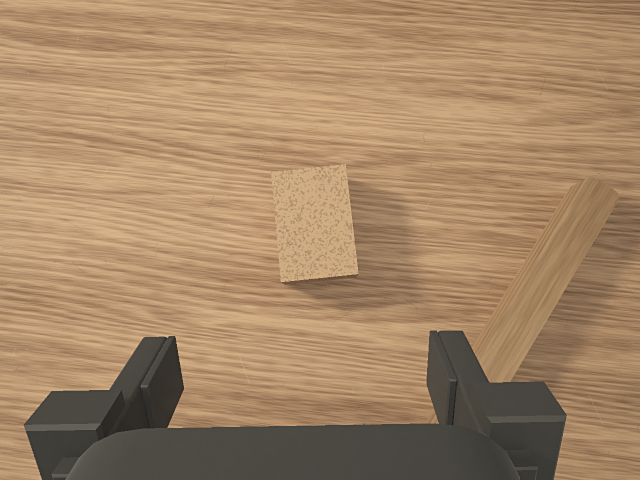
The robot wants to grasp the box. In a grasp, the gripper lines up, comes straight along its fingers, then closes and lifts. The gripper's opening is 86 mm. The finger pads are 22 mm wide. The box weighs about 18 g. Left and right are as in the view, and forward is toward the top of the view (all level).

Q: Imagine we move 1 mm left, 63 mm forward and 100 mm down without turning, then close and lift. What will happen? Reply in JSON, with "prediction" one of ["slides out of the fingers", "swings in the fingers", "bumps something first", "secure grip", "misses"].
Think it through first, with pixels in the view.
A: Open fingertips: (238, 232) and (385, 228)
Their height above the table: 18 mm
Way in: clear.
The fingers overlap it by 15 mm from their tips.
Width at the pads: 44 mm
Once gripped, the pads press on it head-on.
Weight: about 18 g
Center of mass: (314, 226)
The pads can hold that.
Answer: {"prediction": "secure grip"}
